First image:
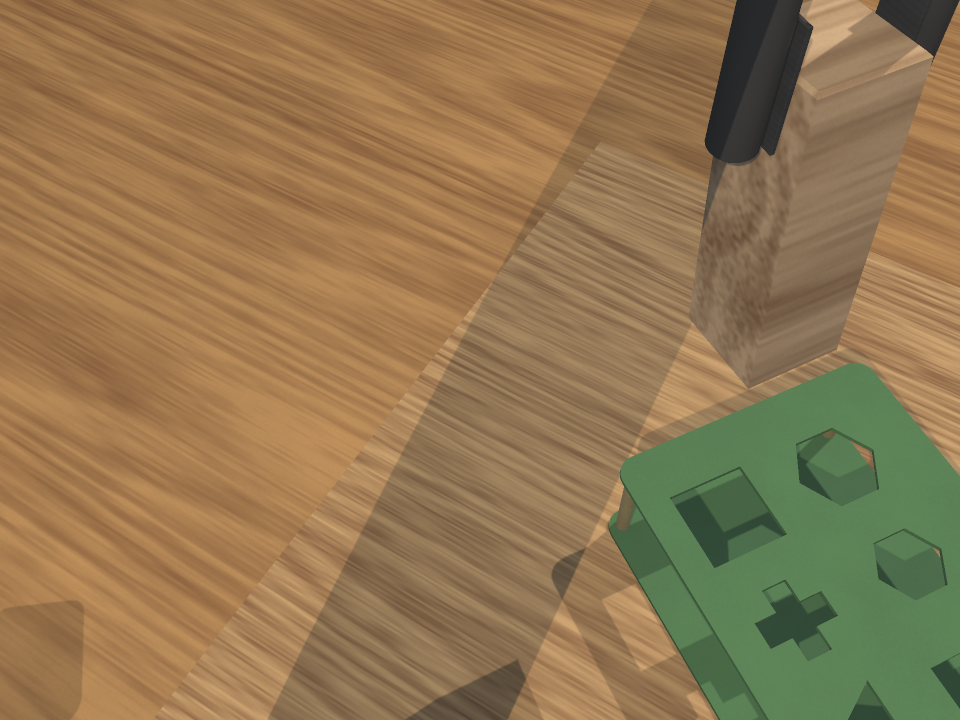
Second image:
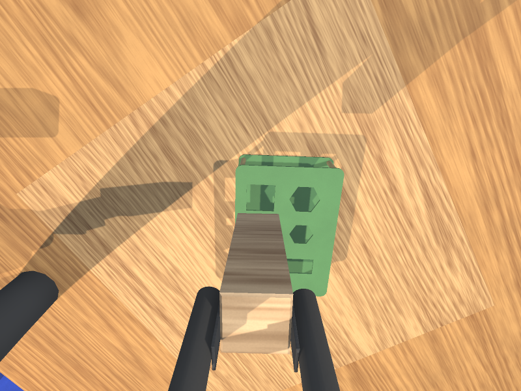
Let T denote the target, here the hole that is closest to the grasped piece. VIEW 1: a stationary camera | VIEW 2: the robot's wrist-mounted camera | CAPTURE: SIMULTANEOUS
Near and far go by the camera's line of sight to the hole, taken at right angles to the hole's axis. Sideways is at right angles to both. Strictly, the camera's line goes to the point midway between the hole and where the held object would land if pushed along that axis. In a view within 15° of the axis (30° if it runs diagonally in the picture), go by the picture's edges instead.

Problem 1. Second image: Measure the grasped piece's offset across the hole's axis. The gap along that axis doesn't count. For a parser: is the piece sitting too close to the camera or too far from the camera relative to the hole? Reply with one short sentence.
It is too close to the camera.
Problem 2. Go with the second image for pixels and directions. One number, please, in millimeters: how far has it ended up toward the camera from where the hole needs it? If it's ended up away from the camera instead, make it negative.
+11.2 mm
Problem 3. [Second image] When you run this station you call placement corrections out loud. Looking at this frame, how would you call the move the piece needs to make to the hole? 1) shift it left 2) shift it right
2
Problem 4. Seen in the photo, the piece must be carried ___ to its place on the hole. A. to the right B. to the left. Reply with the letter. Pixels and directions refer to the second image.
A
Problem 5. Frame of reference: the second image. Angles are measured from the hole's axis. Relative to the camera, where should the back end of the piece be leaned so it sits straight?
Away from the camera
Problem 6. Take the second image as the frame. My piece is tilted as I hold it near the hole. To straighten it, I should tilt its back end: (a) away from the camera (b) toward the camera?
a
